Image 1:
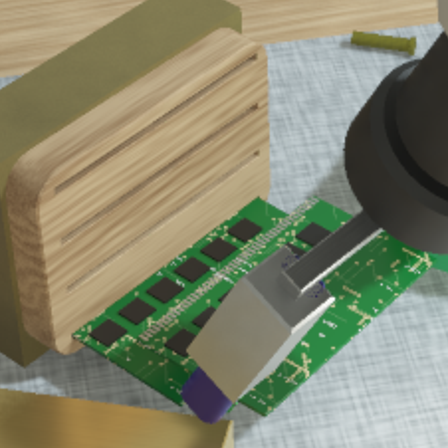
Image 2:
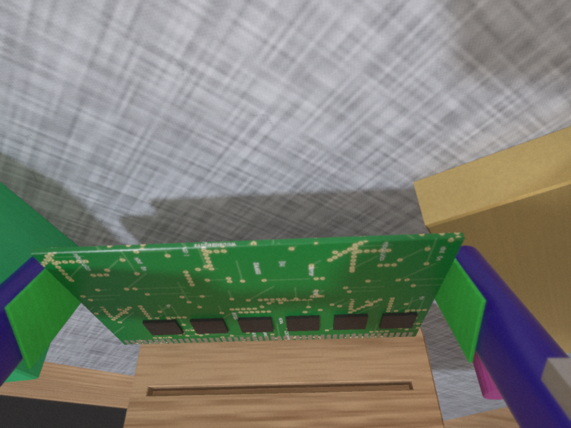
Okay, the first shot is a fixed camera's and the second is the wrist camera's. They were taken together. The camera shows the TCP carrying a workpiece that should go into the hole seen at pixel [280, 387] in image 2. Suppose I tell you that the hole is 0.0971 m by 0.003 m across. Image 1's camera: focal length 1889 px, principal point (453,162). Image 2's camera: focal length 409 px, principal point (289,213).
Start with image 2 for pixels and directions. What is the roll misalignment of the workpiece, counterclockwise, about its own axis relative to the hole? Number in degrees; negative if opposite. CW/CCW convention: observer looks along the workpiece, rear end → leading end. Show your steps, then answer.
Across its leading end, its midline runs from (132,342) to (407,334)
Matched to the hole, that would run from (132,343) to (407,333)
So it's rolled about 1° clockwise
So: -1
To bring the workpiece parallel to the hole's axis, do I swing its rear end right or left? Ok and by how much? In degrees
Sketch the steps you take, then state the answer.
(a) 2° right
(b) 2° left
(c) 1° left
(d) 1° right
Leading end at (268,338)
50 mm back along its center line: (247,258)
If it were straight, that would be at (255,258)
The difference has a component of 7.9 px left
At about 4.32 px/mm, that's 7.9 / 4.32 = 1.8 mm
Its rear end leans asin(1.8 / 50) = 2° that way, so its leading end points right
So: a
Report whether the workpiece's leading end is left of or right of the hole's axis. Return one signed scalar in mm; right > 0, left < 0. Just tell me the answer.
-1.7
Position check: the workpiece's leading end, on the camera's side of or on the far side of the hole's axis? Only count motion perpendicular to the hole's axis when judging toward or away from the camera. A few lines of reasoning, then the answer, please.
Image 2: leading end at (268,338), hole at (280,387)
Image 1: leading end at (228,264), hole at (167,219)
Let g be the gap along the axis, d the offset away from image 2's camera, and s the offset to the right in image 2
s ≈ -1.7 mm
In image 2 it looks 15.4 mm out along the axis: 0.26 g + 0.97 d + 0.02 s = 15.4
In image 1 it looks 26.4 mm out along the axis: 0.84 g + 0.47 d - 0.27 s = 26.4
Solving: g = 25.9 mm, d = 9.0 mm
So: Far side
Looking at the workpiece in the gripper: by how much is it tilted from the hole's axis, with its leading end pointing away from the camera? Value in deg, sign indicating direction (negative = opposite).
0
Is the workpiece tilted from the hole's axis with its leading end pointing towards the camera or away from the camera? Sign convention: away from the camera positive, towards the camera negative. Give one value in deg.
0
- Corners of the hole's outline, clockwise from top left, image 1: (69,286), (257,151), (257,157), (69,292)
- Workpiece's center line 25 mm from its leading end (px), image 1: (283,295)
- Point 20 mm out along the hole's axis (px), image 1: (209,243)
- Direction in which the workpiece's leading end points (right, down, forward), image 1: [-0.82, -0.40, 0.42]
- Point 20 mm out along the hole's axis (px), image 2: (277,371)
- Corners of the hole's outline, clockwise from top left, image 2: (151,386), (408,380), (410,389), (149,395)
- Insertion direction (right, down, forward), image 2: [0.02, 0.61, 0.79]
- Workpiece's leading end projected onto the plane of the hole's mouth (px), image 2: (272,363)
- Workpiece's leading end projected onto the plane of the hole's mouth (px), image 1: (174,233)
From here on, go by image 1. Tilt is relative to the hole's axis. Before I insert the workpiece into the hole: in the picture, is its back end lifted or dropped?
Lifted
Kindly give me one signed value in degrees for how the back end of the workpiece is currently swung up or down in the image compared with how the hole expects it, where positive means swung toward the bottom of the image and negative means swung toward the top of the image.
-2°
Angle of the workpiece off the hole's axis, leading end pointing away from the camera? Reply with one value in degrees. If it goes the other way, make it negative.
-1
